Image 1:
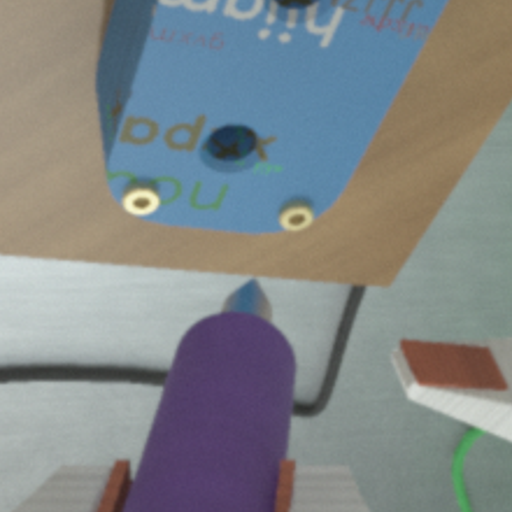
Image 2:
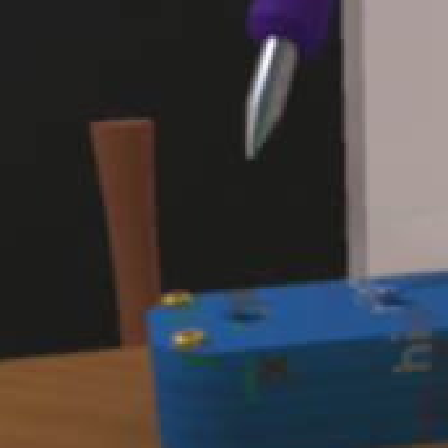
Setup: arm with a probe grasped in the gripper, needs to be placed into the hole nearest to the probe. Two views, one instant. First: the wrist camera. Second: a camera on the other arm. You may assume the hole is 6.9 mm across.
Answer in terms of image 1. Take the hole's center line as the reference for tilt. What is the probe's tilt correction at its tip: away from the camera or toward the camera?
The tip needs 30° toward the camera.

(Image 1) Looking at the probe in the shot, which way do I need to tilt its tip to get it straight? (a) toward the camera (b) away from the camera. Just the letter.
a

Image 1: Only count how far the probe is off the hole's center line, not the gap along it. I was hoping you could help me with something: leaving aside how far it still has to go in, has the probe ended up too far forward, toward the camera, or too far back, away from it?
forward

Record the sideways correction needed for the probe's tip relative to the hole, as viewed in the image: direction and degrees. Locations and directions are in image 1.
Left, 9°

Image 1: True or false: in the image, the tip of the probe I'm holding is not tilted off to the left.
True

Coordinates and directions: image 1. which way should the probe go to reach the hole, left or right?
right
